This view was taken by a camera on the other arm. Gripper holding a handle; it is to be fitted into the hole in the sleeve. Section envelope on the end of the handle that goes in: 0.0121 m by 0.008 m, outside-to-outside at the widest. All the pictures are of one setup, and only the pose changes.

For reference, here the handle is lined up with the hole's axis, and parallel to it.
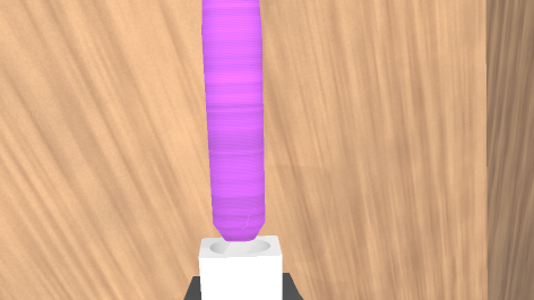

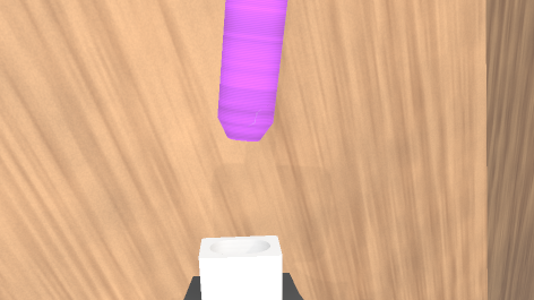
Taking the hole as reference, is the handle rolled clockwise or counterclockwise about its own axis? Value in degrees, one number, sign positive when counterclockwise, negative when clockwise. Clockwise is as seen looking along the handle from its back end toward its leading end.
1
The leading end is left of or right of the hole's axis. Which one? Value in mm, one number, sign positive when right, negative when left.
1.7
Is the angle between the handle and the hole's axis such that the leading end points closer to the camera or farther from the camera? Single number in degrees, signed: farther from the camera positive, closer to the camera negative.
5
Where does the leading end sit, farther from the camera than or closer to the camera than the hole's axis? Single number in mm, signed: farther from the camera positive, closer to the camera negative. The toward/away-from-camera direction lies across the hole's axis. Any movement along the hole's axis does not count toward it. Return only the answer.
1.9
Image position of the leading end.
(243, 138)
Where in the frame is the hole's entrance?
(240, 246)
